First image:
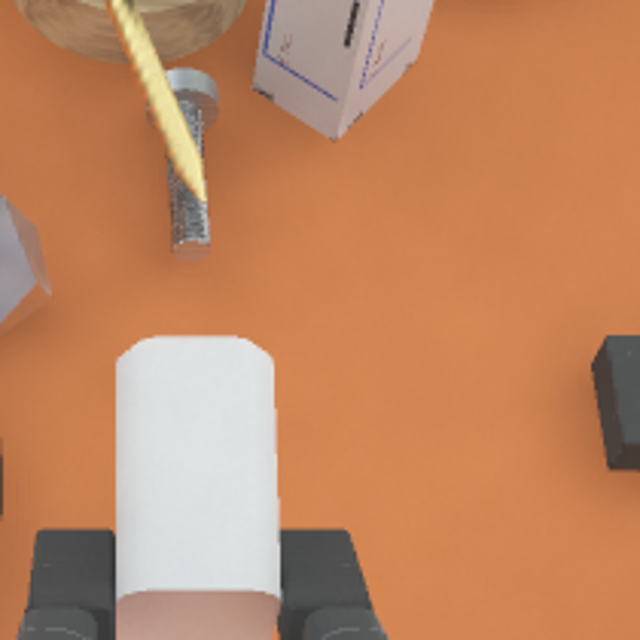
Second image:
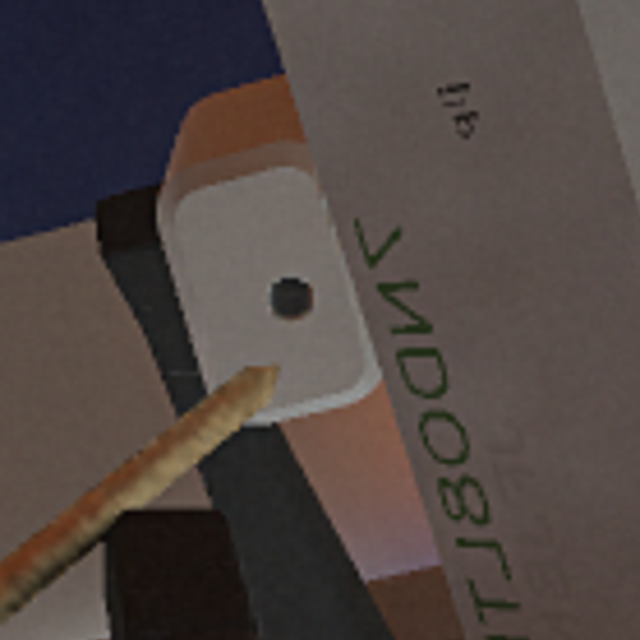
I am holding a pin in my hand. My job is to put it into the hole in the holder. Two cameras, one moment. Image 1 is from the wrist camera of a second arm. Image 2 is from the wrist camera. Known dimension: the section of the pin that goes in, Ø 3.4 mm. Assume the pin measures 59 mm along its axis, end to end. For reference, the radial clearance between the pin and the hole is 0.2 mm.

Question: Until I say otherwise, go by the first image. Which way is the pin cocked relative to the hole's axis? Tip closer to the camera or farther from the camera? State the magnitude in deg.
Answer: Closer, 4.7°

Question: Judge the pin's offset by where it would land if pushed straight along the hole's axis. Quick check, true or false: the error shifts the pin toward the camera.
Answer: False

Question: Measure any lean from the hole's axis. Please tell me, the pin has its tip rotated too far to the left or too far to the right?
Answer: Too far to the right.

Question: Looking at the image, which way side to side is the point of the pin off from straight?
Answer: Right
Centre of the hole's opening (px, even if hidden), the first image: (205, 375)
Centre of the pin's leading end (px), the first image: (203, 202)
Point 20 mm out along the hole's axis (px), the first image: (202, 212)
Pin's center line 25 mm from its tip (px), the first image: (134, 37)
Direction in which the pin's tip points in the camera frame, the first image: [0.31, 0.85, -0.43]
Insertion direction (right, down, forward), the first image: [0.00, 0.93, -0.36]
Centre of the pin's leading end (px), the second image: (277, 367)
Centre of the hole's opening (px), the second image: (289, 298)
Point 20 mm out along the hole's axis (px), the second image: (279, 374)
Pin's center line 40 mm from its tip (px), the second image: (59, 545)
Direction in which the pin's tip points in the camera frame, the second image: [0.50, -0.33, 0.80]
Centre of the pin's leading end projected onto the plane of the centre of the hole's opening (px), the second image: (288, 284)
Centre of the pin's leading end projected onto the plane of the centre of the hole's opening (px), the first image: (207, 380)
